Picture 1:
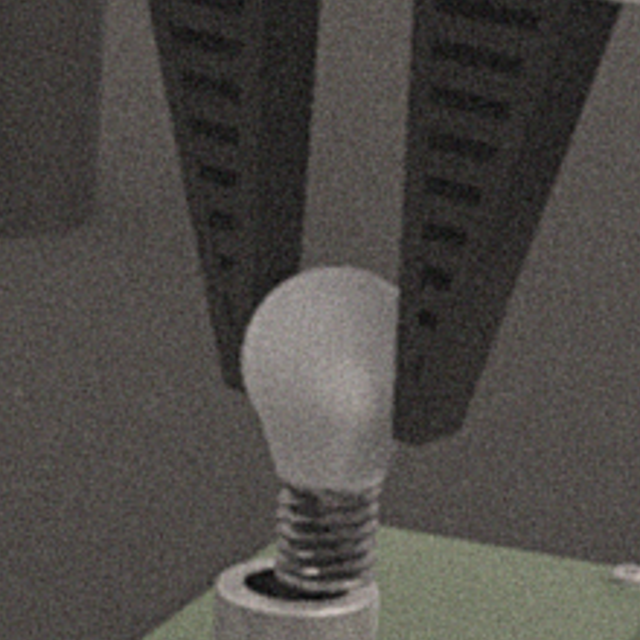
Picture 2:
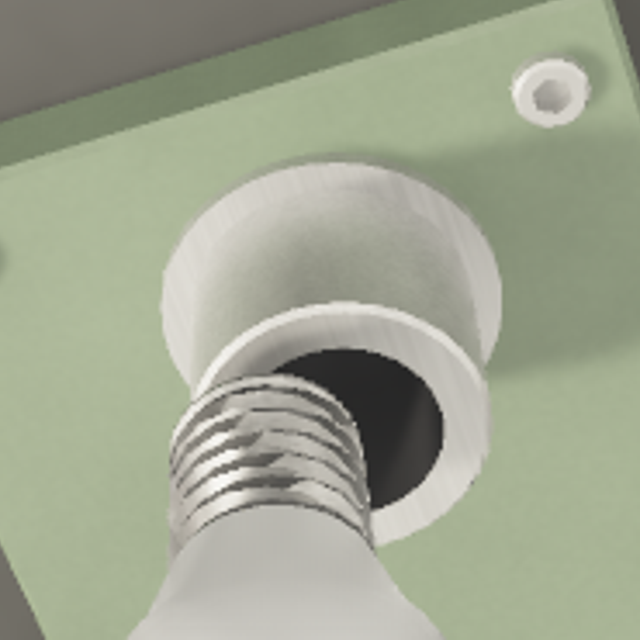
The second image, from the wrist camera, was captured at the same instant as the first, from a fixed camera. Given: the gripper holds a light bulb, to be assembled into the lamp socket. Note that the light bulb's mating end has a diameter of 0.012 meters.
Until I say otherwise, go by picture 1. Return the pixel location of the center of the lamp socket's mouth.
(297, 584)

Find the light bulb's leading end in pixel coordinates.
(324, 577)

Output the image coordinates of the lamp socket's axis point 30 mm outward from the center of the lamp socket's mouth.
(311, 333)

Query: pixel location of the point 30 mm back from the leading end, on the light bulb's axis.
(338, 320)

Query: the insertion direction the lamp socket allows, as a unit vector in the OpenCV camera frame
[-0.06, 0.98, 0.20]

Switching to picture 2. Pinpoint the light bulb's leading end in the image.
(264, 446)

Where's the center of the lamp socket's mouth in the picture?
(341, 433)

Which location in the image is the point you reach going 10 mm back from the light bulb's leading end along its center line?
(272, 563)

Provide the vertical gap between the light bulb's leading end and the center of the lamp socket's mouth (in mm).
2.3 mm

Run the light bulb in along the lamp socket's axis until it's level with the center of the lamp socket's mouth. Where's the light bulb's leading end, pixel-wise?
(264, 422)

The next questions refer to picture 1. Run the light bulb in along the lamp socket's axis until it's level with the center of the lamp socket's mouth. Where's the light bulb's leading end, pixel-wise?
(323, 596)

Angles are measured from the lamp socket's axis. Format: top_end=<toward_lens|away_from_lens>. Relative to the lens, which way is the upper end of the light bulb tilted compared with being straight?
top_end=away_from_lens

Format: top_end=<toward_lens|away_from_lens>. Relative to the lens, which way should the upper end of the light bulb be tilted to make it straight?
top_end=toward_lens

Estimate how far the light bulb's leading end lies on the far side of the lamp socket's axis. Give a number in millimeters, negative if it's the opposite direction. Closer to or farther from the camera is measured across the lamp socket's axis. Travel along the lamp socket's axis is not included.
-3.7

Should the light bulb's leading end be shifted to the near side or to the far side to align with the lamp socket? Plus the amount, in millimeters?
Far side, 3.7 mm

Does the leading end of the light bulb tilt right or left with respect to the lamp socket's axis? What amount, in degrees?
0°

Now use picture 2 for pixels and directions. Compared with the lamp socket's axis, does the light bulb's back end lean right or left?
Right

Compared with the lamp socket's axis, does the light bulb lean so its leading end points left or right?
Left
